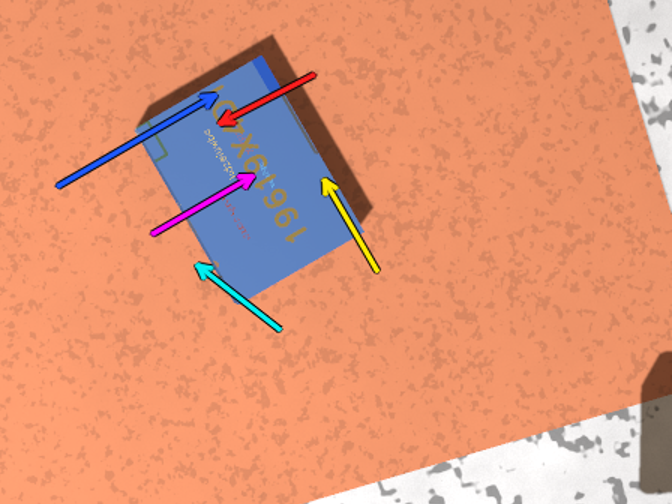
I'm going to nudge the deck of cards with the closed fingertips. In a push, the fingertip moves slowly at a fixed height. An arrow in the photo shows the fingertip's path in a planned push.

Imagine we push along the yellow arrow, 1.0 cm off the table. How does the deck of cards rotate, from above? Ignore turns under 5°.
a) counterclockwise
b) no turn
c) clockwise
a
